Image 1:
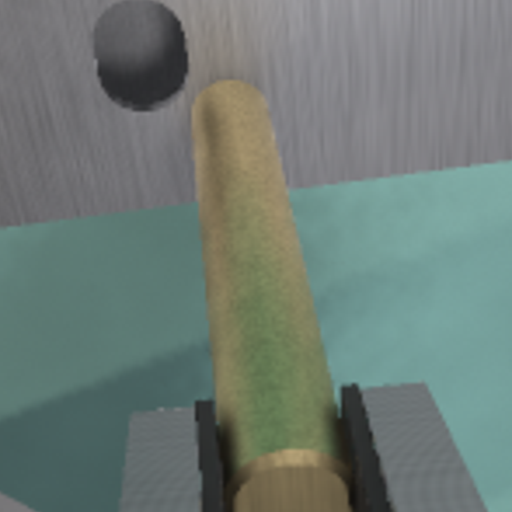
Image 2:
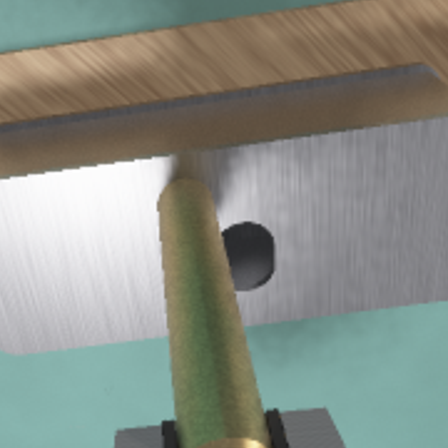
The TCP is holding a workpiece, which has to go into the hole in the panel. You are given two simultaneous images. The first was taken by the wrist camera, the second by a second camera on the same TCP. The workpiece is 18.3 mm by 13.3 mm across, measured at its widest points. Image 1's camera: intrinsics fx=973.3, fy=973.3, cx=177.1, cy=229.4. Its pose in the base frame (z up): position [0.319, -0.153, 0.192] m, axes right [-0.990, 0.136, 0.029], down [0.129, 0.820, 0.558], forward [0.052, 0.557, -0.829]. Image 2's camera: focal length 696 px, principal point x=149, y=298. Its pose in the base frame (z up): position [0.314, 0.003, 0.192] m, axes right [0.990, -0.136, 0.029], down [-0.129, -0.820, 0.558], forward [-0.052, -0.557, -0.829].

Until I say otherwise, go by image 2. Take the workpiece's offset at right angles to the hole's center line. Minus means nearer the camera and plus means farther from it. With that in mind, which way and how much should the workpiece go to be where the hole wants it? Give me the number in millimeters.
+16.2 mm
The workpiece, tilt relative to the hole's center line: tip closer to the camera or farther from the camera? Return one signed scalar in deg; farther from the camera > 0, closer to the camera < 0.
0
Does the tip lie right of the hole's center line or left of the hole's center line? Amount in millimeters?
11.4 mm left
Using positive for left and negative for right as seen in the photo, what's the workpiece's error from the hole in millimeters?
+11.4 mm
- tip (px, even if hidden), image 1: x=230, y=126
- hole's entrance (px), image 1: x=141, y=56
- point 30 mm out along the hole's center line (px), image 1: x=140, y=145
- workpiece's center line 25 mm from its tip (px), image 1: x=242, y=204
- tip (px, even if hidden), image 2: x=185, y=212
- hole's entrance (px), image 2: x=244, y=257
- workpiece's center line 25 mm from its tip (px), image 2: x=194, y=266
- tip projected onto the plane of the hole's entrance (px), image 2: x=185, y=211
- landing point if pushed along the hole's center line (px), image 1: x=230, y=125
